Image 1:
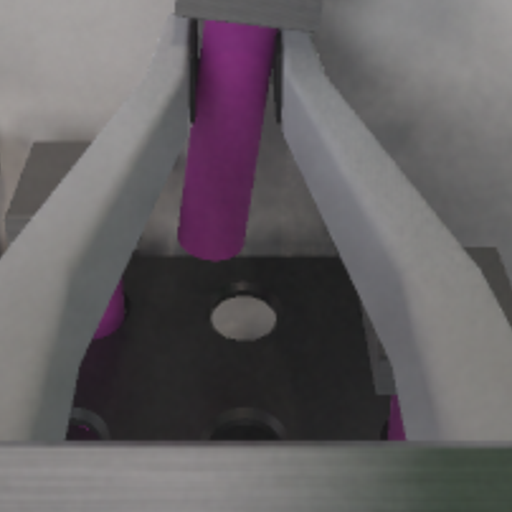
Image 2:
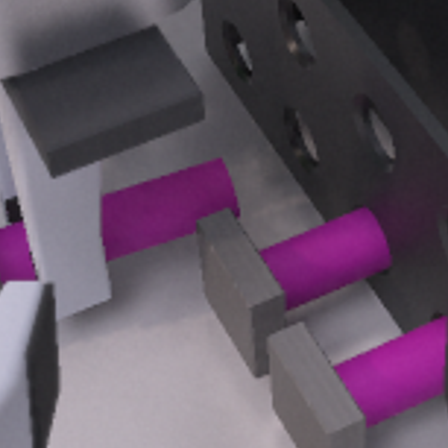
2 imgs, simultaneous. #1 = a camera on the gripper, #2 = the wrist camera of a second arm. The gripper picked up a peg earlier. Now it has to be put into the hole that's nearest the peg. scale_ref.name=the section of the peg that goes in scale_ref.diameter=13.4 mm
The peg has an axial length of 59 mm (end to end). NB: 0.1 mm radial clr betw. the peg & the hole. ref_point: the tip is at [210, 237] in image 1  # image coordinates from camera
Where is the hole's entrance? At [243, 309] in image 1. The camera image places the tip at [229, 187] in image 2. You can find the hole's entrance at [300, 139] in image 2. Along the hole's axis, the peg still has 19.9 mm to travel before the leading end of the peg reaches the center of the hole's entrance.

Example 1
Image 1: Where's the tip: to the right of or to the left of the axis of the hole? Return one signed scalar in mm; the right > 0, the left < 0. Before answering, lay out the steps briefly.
Tip at [210, 237], hole at [243, 309]
Gap along the axis ≈ 19.9 mm
Pushed straight in, it lands at [211, 316]
Its miss has a component of 31.9 px to the left
Scale that way ≈ 4.85 px/mm
Offset = 31.9 / 4.85 = 6.6 mm
=> -6.6
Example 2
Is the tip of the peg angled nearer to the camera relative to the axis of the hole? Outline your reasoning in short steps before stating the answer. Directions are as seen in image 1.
If it were straight, the peg would be seen about 50° from end-on
It's seen about 53° from end-on
Its rear end leans 53 - 50 = 3° further from the camera, so its tip points nearer to the camera
=> yes
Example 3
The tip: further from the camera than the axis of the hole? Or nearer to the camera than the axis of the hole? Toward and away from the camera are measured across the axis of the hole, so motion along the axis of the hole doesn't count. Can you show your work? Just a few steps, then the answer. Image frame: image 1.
Image 1: tip at [210, 237], hole at [243, 309]
Image 2: tip at [229, 187], hole at [300, 139]
Let g be the gap along the axis, d the offset away from image 1's camera, and s the offset to the right in image 1
s ≈ -6.6 mm
In image 1 it looks 13.0 mm out along the axis: 0.72 g + 0.69 d + 0.02 s = 13.0
In image 2 it looks 17.3 mm out along the axis: 0.95 g + 0.22 d + 0.19 s = 17.3
Solving: g = 19.9 mm, d = -1.8 mm
=> nearer
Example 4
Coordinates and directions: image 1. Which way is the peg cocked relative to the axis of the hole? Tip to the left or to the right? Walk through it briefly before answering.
Tip at [210, 237]
30 mm back along its center line: [230, 102]
If it were straight, that would be at [209, 105]
The difference has a component of 20.9 px to the right
At about 5.4 px/mm, that's 20.9 / 5.4 = 3.9 mm
Its rear end leans asin(3.9 / 30) = 7° that way, so its tip points to the left
=> left
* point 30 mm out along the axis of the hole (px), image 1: [244, 189]
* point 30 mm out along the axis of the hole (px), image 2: [173, 190]
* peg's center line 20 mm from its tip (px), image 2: [138, 217]
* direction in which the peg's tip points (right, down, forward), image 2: [0.94, -0.30, 0.14]
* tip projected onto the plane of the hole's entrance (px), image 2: [314, 153]
